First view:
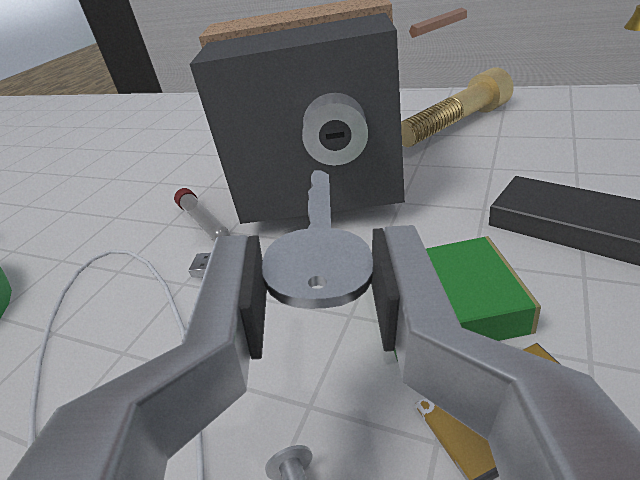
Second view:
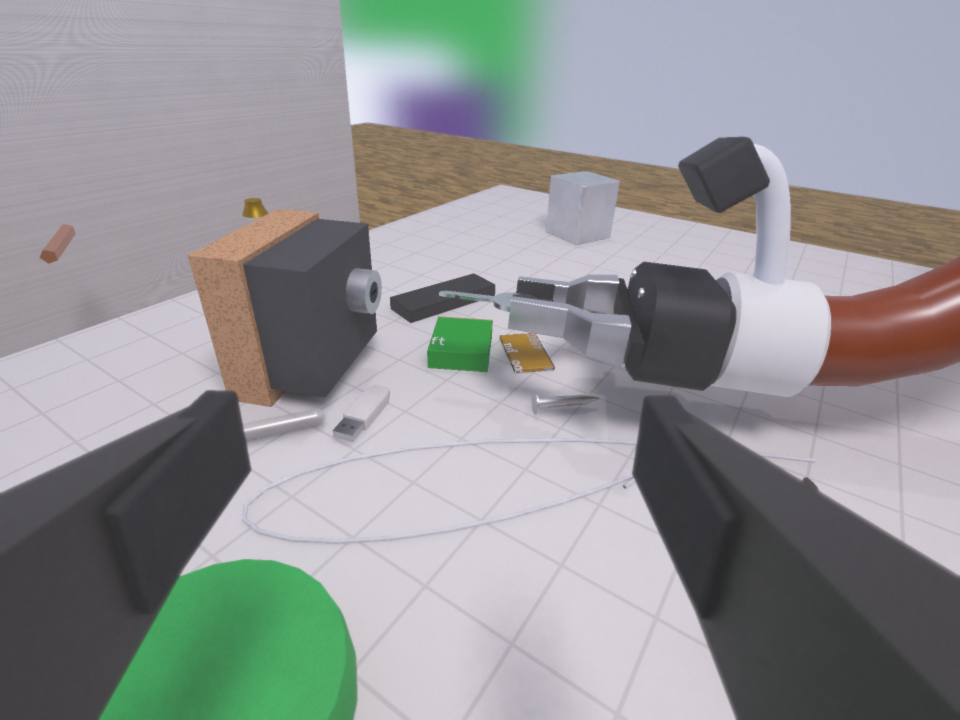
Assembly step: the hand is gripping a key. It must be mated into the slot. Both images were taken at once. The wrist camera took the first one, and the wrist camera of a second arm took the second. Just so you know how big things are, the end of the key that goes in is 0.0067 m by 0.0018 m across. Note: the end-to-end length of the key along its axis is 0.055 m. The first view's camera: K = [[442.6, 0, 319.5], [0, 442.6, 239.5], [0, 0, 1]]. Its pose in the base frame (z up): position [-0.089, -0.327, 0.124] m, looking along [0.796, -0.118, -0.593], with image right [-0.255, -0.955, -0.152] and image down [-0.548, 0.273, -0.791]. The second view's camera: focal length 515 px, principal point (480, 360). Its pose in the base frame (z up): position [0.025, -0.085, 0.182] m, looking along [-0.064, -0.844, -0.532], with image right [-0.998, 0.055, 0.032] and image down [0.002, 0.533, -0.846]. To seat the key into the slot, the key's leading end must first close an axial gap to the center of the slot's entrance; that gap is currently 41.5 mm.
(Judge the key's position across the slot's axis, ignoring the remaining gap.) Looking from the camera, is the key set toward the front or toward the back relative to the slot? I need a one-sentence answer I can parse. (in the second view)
It is set toward the front.
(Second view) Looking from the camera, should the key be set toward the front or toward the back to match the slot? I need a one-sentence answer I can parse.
It should be set toward the back.
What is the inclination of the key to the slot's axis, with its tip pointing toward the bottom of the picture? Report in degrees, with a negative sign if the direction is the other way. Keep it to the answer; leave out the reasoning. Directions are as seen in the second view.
0
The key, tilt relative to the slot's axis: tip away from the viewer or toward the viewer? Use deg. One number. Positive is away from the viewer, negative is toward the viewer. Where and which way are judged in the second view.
0
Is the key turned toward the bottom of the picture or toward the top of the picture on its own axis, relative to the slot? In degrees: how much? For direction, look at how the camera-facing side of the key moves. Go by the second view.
up, 6°
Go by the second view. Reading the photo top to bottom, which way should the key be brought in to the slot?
Toward the bottom
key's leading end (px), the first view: (317, 173)
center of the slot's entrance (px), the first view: (335, 135)
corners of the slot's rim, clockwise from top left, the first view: (325, 134), (344, 131), (344, 137), (326, 139)
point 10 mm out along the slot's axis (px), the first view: (336, 146)
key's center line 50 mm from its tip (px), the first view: (317, 285)
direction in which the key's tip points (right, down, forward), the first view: [0.00, -0.60, 0.80]
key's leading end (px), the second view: (439, 293)
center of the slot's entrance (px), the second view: (373, 292)
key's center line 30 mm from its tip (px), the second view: (492, 299)
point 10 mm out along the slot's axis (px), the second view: (390, 294)
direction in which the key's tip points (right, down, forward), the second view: [-0.98, -0.13, 0.15]
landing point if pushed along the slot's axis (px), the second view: (369, 285)
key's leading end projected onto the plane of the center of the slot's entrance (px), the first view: (317, 120)
